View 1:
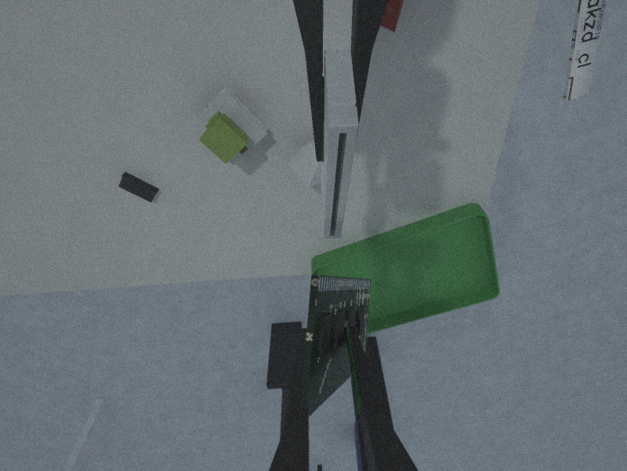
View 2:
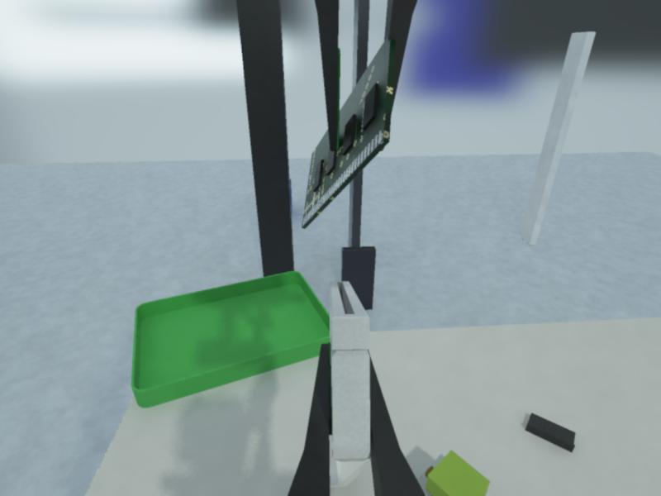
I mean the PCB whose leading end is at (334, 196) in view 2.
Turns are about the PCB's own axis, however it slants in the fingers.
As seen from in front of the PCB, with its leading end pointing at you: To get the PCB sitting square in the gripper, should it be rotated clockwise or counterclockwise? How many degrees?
counterclockwise, 21°

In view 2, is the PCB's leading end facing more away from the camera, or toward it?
toward
